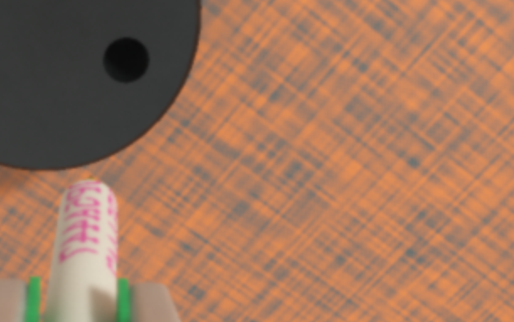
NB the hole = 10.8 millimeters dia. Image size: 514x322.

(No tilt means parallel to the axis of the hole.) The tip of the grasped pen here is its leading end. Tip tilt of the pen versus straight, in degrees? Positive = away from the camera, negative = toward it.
+3°
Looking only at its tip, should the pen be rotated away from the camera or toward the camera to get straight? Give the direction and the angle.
Toward the camera, 3°
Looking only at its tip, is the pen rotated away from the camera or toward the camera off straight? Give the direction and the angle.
Away from the camera, 3°
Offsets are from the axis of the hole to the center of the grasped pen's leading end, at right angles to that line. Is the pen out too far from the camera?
Yes
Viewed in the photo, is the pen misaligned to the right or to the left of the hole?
Left
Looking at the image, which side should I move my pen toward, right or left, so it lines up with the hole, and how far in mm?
Right, 9 mm
